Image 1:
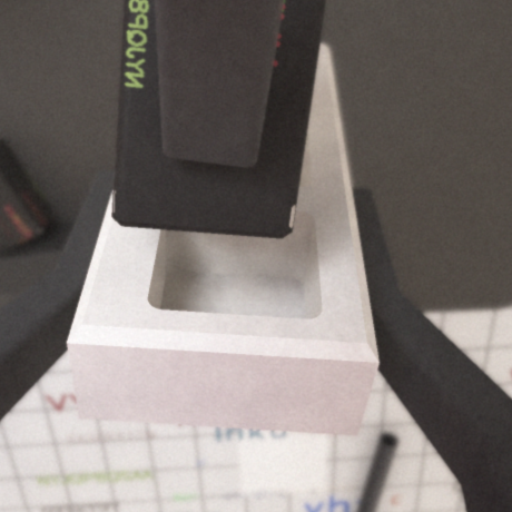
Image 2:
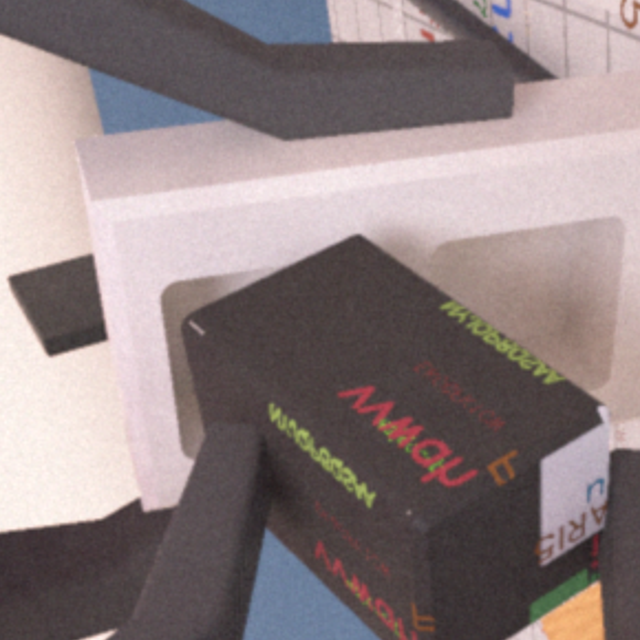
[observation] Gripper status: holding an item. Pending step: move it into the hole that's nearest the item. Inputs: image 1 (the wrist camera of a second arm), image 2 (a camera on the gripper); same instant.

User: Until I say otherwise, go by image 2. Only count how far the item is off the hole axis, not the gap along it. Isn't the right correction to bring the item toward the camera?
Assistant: No
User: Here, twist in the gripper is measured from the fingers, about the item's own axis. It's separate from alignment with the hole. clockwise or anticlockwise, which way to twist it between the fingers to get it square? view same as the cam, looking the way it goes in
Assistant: clockwise
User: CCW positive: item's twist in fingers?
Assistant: +7.6°
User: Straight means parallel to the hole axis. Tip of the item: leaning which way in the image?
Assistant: Left
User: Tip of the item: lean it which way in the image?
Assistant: Right
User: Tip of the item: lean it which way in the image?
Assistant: Right
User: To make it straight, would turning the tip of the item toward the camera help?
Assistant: No
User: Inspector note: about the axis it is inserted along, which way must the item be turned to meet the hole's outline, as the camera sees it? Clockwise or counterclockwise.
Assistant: clockwise
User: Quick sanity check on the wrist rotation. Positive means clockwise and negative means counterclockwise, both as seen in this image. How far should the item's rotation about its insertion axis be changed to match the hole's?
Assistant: 5.9°
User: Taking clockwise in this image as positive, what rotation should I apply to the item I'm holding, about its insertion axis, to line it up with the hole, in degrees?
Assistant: +5.9°
